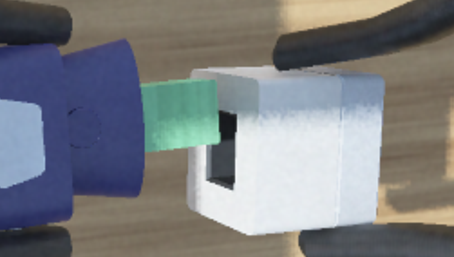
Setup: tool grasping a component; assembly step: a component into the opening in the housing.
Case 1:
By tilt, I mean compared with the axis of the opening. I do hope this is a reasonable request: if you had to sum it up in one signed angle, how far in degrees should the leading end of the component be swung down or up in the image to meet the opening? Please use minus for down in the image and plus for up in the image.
-3.2°
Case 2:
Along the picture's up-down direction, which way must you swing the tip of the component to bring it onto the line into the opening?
Downward
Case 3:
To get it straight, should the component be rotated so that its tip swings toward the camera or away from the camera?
Away from the camera
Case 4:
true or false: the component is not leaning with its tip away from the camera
true
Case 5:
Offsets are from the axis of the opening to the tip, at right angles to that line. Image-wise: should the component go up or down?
Down
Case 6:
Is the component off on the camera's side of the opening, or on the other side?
the camera's side
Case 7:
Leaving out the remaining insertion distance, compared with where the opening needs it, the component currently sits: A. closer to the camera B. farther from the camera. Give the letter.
A
